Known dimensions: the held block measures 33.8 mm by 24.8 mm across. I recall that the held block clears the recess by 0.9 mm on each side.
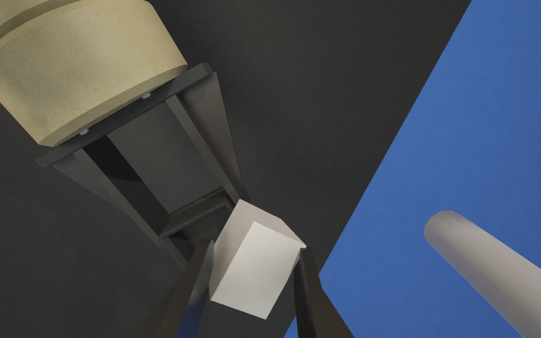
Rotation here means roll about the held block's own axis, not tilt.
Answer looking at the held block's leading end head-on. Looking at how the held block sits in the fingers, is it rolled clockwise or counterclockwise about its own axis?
Counterclockwise
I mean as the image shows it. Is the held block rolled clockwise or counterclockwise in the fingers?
Clockwise
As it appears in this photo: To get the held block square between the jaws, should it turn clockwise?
No
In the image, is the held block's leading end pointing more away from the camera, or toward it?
Away
